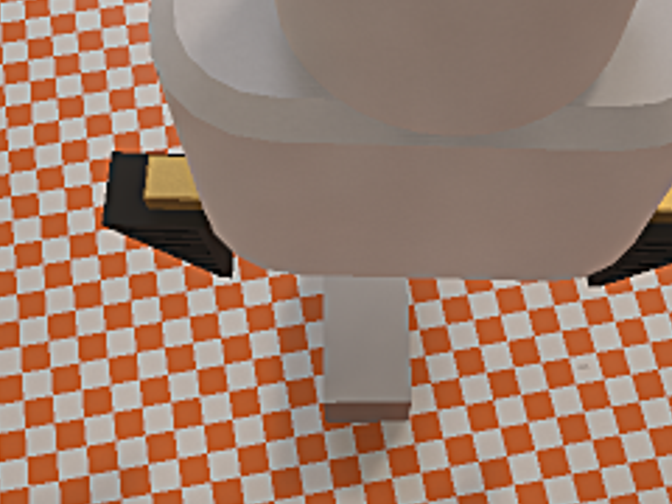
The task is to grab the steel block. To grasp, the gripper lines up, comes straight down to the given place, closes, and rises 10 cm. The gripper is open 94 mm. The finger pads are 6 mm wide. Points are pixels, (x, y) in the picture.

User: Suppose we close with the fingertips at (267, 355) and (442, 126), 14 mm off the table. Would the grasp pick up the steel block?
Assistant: No.
